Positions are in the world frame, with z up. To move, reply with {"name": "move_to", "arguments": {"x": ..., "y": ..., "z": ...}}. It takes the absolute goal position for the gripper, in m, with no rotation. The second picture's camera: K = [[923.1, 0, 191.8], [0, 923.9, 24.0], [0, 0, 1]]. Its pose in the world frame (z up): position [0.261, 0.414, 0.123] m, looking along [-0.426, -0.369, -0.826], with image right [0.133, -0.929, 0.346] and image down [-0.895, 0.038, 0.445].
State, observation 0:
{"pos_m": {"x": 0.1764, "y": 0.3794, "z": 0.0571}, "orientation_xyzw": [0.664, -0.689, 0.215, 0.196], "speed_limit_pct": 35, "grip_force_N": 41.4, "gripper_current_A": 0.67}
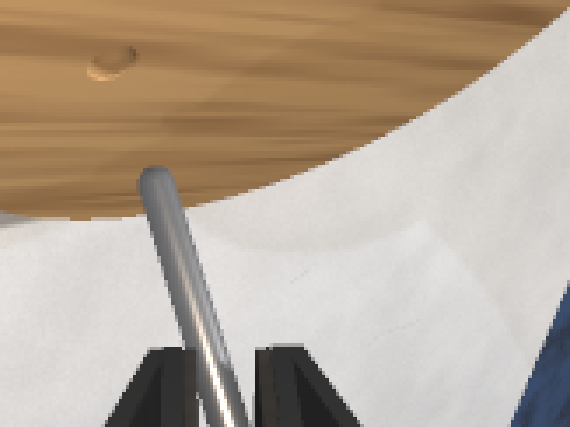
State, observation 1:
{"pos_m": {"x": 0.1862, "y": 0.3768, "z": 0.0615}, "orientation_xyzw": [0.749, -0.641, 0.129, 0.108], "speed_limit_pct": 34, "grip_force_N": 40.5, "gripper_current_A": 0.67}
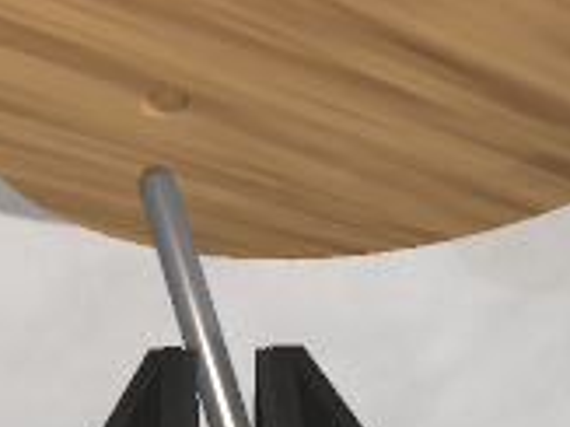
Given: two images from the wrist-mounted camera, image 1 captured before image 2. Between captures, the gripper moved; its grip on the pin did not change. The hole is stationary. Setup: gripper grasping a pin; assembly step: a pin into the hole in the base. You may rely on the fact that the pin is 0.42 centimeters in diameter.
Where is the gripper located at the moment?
{"x": 0.1862, "y": 0.3768, "z": 0.0615}
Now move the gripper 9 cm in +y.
{"name": "move_to", "arguments": {"x": 0.1862, "y": 0.4668, "z": 0.0615}}
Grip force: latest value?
40.5 N
